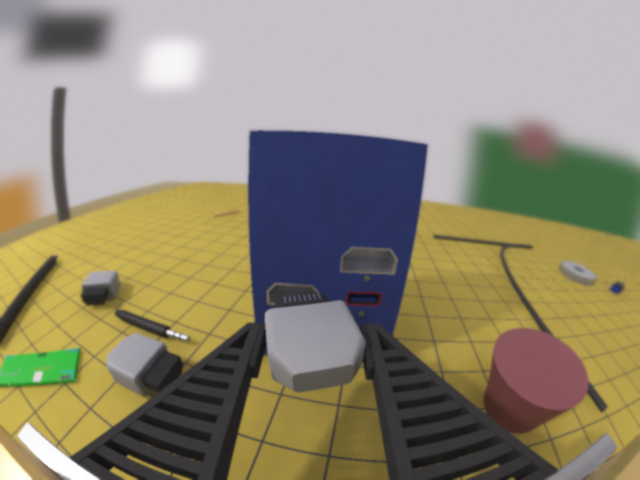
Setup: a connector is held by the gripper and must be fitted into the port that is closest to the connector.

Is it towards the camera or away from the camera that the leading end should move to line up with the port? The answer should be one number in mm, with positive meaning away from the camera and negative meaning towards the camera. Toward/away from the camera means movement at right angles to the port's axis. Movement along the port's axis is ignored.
+3.9
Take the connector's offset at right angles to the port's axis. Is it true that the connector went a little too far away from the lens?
No
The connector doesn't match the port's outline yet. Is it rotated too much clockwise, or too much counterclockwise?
It's rotated too much counterclockwise.
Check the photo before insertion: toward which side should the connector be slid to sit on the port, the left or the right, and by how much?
The left, 3.3 mm
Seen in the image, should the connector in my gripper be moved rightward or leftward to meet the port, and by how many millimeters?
Leftward, 3.3 mm
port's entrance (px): (293, 295)
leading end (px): (301, 303)
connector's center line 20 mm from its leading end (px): (313, 344)
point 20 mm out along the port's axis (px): (287, 329)
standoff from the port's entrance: 10.3 mm
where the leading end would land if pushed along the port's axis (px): (303, 288)
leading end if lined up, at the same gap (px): (290, 311)
